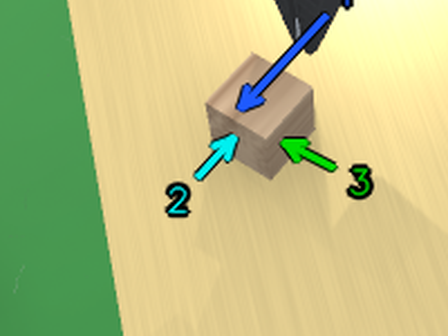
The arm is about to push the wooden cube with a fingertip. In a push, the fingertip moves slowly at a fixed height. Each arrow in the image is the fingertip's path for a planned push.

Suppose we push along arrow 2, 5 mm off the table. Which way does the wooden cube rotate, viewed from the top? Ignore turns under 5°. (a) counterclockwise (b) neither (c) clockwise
c
